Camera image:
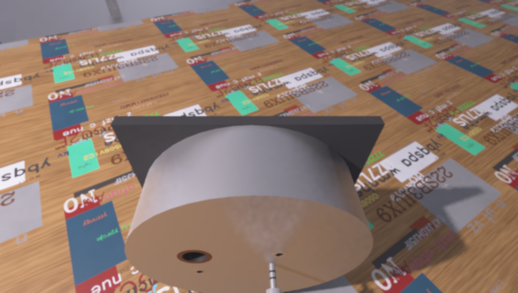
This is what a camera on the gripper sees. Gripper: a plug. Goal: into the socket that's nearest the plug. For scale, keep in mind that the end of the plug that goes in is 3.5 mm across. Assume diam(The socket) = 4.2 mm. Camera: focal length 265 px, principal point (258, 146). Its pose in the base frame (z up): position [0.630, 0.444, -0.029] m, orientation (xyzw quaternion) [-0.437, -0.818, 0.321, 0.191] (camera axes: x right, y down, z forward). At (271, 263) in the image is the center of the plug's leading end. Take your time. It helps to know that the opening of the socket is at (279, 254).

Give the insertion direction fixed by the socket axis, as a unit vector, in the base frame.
[-0.82, -0.58, 0.00]

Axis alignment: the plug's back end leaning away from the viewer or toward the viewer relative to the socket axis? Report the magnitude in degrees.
0°

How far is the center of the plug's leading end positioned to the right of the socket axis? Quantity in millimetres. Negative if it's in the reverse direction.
-5

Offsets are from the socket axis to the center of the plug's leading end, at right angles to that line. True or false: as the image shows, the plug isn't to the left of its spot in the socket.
False

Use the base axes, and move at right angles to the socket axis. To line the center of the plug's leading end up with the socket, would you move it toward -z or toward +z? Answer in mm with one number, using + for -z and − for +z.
-12

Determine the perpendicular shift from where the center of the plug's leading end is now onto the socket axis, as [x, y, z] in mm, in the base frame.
[-1.9, 2.7, 12.0]

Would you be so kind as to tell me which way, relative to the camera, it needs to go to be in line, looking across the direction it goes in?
Toward the camera

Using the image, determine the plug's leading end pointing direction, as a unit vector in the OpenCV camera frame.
[-0.04, -0.72, 0.69]

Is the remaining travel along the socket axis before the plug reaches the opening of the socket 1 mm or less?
Yes

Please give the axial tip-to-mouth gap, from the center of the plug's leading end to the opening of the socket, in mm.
0 mm

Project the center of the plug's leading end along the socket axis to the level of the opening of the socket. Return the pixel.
(271, 263)

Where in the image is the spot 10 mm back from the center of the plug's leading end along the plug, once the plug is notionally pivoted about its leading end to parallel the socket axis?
(273, 282)
